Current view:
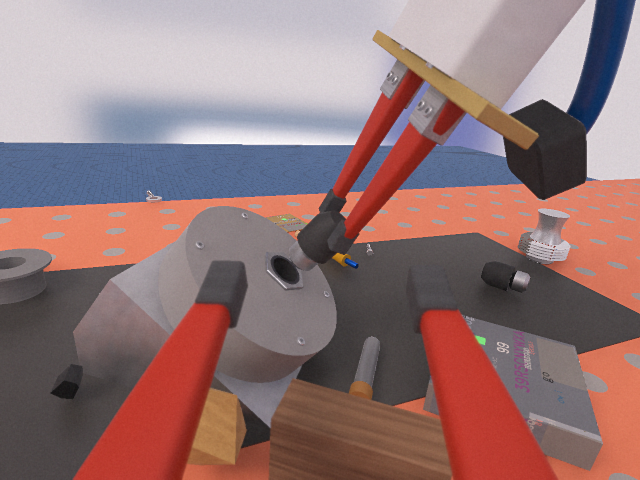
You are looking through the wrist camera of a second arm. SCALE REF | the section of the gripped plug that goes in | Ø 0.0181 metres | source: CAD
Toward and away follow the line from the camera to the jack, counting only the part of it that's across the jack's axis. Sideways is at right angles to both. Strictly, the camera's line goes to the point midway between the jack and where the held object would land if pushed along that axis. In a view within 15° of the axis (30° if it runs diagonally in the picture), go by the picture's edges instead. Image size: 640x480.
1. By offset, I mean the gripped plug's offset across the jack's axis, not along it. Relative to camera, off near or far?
Near
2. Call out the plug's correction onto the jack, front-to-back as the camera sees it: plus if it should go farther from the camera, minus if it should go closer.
+2.4 mm
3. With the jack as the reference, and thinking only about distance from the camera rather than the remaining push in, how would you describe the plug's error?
Closer to the camera than the target
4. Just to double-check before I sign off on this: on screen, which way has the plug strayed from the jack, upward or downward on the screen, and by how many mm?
Downward, 1.7 mm
